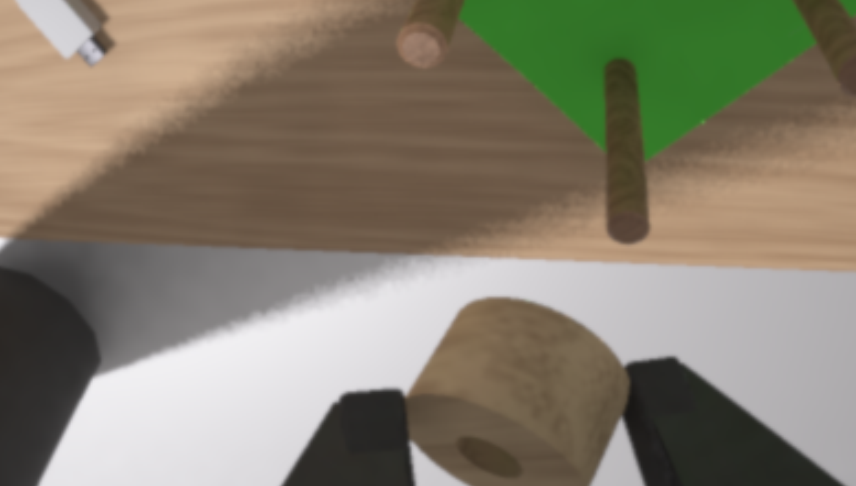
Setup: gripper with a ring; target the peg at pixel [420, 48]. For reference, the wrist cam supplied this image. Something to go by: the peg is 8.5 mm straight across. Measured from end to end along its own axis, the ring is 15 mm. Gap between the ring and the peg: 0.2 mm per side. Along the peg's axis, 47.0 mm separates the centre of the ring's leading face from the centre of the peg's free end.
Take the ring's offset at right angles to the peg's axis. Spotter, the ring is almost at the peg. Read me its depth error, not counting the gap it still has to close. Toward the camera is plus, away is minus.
-13.8 mm

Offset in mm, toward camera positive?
-13.8 mm

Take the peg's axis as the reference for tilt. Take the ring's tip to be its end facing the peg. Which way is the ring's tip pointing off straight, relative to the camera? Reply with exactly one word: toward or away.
toward

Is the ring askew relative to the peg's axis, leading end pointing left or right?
right

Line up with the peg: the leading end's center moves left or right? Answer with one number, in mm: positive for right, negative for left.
-26.4
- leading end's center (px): (540, 361)
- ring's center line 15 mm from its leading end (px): (489, 457)
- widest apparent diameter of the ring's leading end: 191 px
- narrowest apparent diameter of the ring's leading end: 98 px
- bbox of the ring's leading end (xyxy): [454, 295, 630, 418]
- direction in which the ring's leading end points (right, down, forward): [0.49, -0.69, 0.53]
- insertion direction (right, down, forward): [0.21, -0.68, 0.70]
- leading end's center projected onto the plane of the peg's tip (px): (559, 149)
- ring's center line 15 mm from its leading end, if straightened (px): (528, 461)
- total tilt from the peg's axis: 19°
